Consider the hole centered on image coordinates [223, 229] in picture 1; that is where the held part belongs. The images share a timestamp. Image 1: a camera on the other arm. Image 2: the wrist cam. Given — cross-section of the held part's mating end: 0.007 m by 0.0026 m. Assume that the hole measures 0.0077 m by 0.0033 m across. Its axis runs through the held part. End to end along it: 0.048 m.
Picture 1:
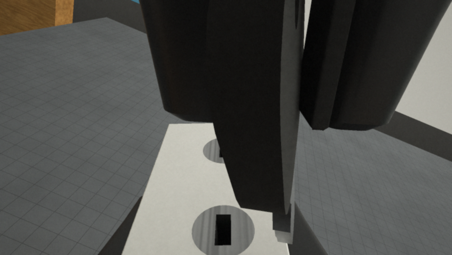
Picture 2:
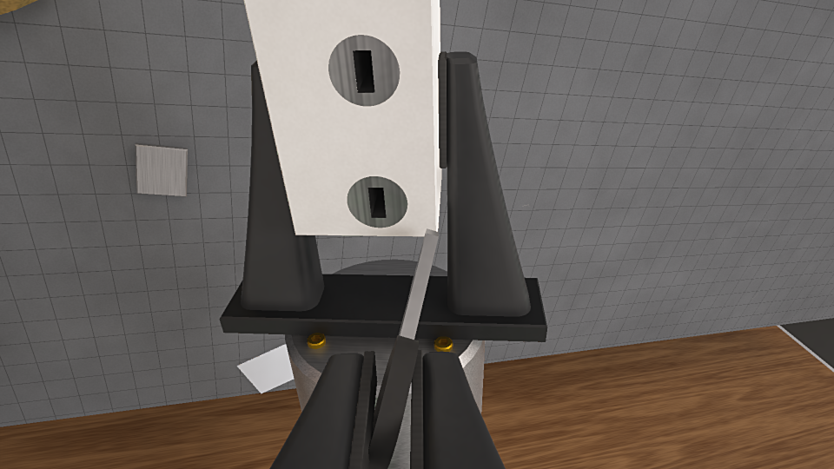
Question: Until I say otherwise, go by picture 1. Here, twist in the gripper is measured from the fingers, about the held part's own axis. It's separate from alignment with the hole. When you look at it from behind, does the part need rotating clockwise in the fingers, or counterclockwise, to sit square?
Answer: counterclockwise

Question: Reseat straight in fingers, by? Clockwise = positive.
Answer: -12°

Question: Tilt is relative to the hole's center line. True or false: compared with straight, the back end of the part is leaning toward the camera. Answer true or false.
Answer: true

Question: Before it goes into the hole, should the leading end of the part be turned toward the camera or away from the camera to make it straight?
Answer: toward

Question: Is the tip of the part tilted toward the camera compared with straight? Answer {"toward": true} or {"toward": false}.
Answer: {"toward": false}

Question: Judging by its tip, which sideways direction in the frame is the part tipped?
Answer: Right

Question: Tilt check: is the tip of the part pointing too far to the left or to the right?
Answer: right

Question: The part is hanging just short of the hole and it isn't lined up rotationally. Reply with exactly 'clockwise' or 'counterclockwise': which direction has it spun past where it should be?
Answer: clockwise

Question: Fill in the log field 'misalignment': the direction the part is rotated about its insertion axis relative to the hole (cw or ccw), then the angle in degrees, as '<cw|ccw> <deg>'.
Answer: cw 15

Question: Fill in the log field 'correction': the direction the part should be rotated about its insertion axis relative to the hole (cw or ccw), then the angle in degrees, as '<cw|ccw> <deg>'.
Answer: ccw 15

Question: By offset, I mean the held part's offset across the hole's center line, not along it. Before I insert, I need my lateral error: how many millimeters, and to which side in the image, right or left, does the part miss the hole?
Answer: 12 mm, right

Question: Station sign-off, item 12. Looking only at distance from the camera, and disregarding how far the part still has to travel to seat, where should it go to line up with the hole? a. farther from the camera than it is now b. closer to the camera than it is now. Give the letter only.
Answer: a
